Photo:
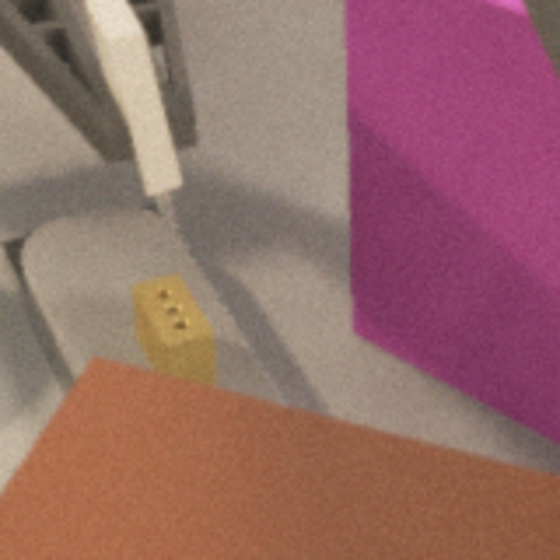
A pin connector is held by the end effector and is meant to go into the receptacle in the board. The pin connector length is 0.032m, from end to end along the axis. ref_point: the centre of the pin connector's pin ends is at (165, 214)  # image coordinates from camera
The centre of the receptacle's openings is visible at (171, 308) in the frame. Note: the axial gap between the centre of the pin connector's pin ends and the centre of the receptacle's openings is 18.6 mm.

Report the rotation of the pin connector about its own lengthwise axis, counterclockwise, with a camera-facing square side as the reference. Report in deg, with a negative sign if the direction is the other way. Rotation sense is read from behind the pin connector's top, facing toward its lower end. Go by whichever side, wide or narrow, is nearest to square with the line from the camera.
7
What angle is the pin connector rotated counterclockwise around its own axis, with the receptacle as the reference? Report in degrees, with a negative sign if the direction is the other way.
-4
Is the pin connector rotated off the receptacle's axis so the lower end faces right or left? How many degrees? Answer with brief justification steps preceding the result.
Lower end at (165, 214)
30 mm back along its center line: (116, 25)
If it were straight, that would be at (150, 15)
The difference has a component of 35.0 px left
At about 8.16 px/mm, that's 35.0 / 8.16 = 4.3 mm
Its top leans asin(4.3 / 30) = 8° that way, so its lower end points right
=> Right, 8°
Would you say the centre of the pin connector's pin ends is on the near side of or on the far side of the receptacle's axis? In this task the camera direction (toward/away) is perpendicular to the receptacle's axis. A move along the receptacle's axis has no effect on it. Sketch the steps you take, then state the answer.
Lower end at (165, 214), receptacle at (171, 308)
Gap along the axis ≈ 18.6 mm
Pushed straight in, it lands at (174, 326)
Its miss has a component of 18.1 px to the near side
Scale that way ≈ 4.73 px/mm
Offset = 18.1 / 4.73 = 3.8 mm
=> Near side
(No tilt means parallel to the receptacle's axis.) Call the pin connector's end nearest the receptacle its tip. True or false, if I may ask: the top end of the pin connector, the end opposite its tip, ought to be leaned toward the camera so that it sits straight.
False
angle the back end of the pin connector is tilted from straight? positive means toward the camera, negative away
+2°
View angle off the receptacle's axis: 51°
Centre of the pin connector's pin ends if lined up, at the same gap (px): (163, 197)
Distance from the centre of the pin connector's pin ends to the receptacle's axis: 3.8 mm
